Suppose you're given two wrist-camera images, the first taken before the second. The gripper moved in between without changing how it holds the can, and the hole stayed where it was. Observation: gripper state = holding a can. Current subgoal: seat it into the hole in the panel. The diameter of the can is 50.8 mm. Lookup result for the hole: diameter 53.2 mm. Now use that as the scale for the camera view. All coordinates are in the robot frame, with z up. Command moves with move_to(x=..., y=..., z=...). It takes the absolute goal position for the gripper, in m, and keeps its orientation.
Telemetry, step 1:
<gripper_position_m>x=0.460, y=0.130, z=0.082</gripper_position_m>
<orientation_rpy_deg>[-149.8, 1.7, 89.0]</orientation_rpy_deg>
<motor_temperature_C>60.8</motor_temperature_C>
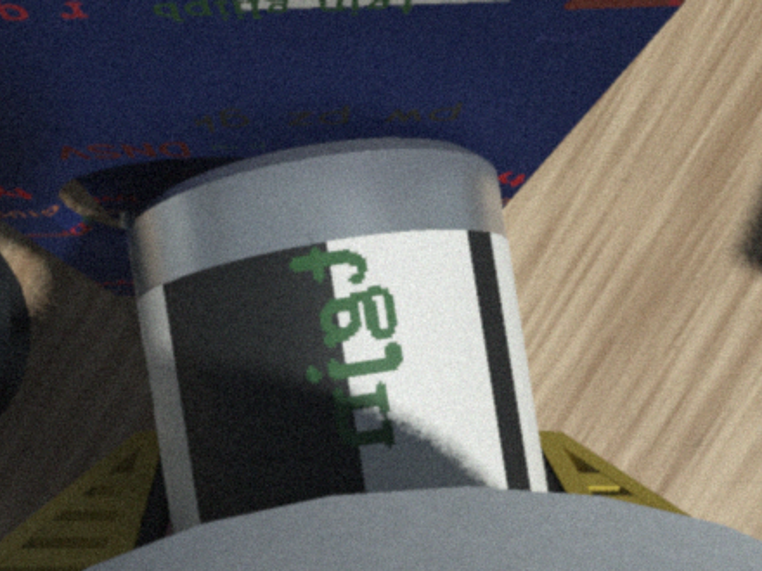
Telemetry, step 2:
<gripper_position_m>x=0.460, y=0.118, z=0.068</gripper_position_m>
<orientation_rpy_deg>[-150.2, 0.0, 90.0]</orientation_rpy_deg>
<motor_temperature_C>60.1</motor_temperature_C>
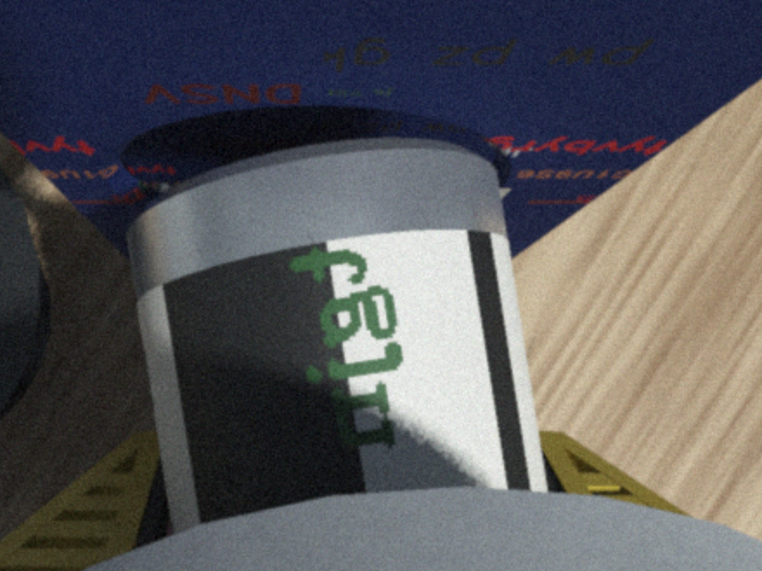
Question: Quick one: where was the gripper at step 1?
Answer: x=0.460, y=0.130, z=0.082
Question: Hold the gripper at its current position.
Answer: move_to(x=0.460, y=0.118, z=0.068)
